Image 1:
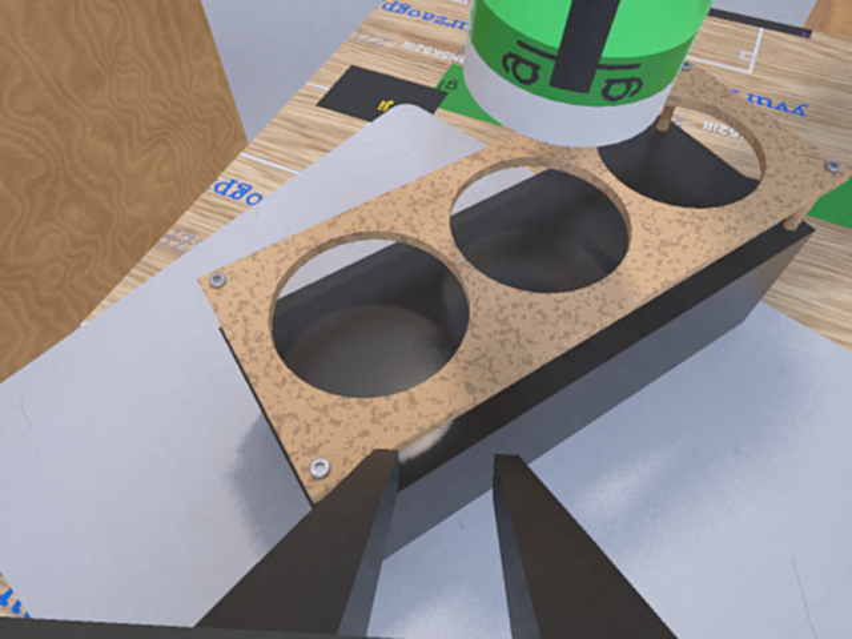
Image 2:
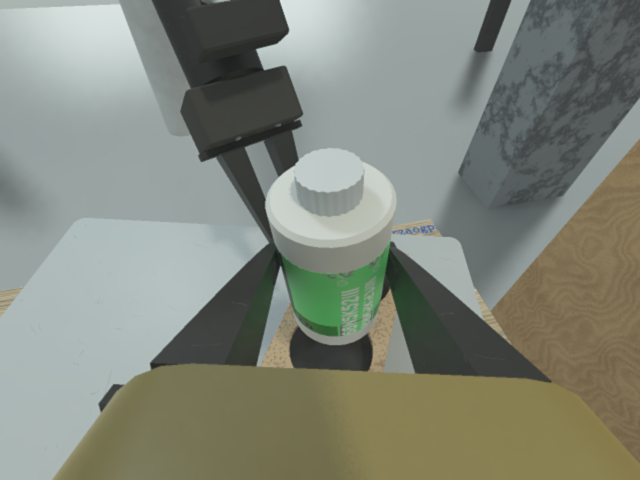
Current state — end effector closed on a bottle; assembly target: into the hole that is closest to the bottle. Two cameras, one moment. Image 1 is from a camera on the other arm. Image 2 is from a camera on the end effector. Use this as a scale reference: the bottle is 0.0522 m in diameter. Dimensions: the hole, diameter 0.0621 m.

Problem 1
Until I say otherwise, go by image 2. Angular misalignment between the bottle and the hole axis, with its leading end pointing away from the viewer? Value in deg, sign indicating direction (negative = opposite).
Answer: 1
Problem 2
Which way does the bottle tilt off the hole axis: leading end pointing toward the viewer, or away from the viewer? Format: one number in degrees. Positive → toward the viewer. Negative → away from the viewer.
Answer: -1
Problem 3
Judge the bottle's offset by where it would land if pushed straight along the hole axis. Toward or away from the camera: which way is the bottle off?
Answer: Away from the camera
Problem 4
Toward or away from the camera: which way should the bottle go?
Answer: Toward the camera
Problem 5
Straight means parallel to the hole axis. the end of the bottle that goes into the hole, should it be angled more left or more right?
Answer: left
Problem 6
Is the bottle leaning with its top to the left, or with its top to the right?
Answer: Top to the left
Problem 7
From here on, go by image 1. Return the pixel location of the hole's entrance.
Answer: (539, 219)
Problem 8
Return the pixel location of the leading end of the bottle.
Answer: (561, 81)
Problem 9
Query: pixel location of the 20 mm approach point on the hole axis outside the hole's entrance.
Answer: (548, 176)
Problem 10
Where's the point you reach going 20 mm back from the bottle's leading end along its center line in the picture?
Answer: (582, 9)
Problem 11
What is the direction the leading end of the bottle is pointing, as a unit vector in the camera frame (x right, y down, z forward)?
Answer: [-0.06, 0.52, 0.85]
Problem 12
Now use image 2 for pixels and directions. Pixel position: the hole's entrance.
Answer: (331, 346)
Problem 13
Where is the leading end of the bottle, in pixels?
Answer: (335, 304)
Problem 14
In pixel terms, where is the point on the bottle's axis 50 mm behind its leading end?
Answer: (333, 255)
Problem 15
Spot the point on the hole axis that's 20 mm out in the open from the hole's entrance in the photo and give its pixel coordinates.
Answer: (332, 335)
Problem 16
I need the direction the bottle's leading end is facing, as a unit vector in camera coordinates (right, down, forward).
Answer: [0.06, 0.64, 0.76]
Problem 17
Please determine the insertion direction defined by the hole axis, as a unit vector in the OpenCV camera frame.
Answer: [-0.02, 0.65, 0.76]
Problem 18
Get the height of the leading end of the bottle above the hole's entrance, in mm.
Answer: 55.6 mm
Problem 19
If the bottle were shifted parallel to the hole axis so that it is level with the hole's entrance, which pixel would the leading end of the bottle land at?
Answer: (331, 342)
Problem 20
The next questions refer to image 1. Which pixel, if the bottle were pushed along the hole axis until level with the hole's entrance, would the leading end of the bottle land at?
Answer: (532, 225)
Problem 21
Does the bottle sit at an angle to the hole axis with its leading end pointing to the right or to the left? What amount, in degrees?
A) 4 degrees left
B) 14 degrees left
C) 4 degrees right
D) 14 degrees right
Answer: A
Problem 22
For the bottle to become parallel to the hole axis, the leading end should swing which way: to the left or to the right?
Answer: Right
